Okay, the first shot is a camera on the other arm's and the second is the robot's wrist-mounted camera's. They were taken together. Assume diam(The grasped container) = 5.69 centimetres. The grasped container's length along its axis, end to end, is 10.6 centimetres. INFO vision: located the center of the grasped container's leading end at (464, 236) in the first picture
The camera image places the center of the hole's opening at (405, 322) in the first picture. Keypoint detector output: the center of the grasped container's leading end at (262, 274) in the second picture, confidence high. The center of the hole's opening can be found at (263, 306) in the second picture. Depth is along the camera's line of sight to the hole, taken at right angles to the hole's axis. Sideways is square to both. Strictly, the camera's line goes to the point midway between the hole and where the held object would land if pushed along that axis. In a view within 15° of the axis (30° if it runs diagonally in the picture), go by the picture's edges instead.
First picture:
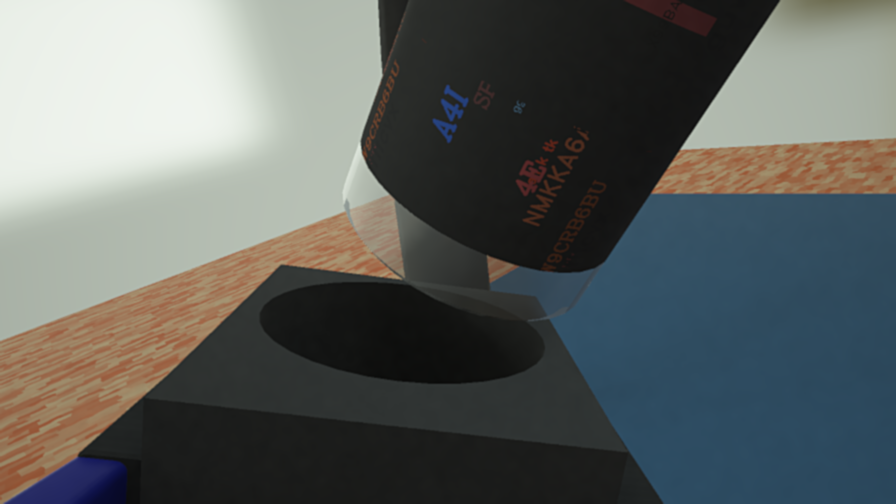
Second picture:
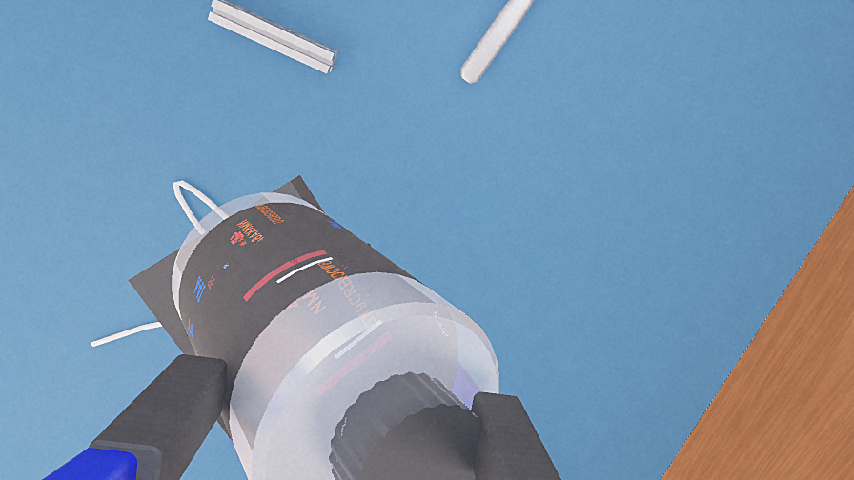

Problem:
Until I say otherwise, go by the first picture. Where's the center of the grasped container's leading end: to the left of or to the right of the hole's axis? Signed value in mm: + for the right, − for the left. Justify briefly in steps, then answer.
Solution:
Leading end at (464, 236), hole at (405, 322)
Gap along the axis ≈ 17.4 mm
Pushed straight in, it lands at (453, 310)
Its miss has a component of 46.1 px to the right
Scale that way ≈ 4.59 px/mm
Offset = 46.1 / 4.59 = 10.0 mm
Answer: 10.0
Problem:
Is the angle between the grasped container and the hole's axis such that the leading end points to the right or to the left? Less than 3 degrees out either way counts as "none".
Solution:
Left
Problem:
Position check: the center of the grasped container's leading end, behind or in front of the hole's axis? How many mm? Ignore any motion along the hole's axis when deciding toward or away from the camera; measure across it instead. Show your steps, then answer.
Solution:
The first picture: leading end at (464, 236), hole at (405, 322)
The second picture: leading end at (262, 274), hole at (263, 306)
Let g be the gap along the axis, d the offset away from the first picture's camera, and s the offset to the right in the first picture
s ≈ 10.0 mm
In the first picture it looks 20.4 mm out along the axis: 0.95 g + 0.33 d - 0.01 s = 20.4
In the second picture it looks -5.0 mm across the axis (right is positive): -0.84 d + 0.55 s = -5.0
Solving: g = 17.2 mm, d = 12.5 mm
Answer: Behind, 12.5 mm
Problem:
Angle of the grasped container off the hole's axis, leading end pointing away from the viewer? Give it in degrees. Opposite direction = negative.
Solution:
21
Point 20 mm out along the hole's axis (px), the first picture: (417, 228)
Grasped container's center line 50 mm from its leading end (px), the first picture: (573, 18)
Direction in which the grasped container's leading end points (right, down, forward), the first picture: [-0.38, 0.77, 0.52]
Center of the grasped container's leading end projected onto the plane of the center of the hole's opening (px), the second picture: (269, 263)
